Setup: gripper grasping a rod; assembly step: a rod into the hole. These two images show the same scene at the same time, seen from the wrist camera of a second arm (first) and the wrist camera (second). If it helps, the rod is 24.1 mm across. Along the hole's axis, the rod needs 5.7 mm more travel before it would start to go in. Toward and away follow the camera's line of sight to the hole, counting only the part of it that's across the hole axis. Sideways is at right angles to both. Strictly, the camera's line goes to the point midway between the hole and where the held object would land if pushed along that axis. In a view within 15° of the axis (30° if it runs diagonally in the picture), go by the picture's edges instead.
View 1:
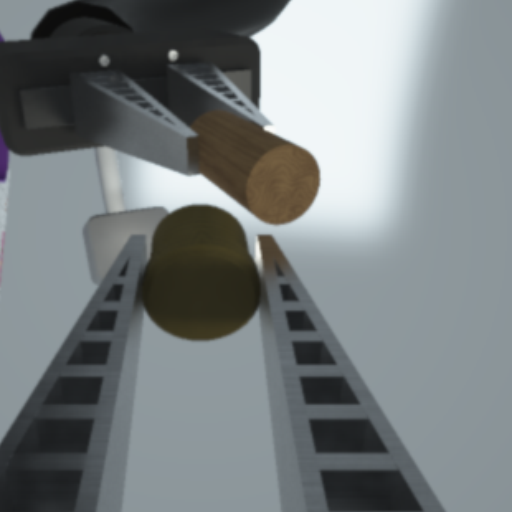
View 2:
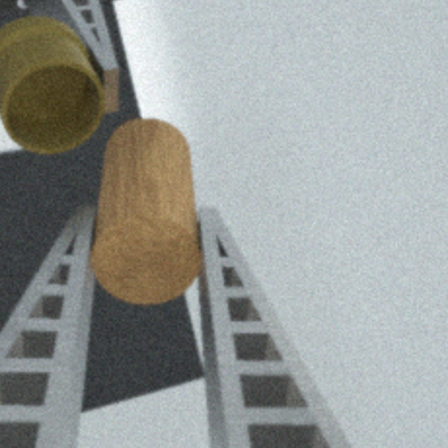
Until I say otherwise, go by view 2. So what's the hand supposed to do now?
Tilt the rod's rear end 15.1° right and 15.3° to the far side, pivoting on its tip. Move the rod 15.9 mm left and 24.7 mm to the near side. Then push it straight in.
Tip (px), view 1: (284, 185)
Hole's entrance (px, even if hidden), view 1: (199, 245)
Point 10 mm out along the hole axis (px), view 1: (198, 228)
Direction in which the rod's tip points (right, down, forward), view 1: [0.37, 0.36, -0.86]
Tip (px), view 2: (147, 157)
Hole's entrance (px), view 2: (54, 109)
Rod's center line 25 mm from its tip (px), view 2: (147, 202)
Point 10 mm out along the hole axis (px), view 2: (64, 129)
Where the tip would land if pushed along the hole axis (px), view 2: (141, 146)
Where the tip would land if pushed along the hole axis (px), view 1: (287, 195)

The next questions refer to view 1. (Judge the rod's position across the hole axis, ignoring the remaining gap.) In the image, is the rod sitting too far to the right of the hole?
Yes
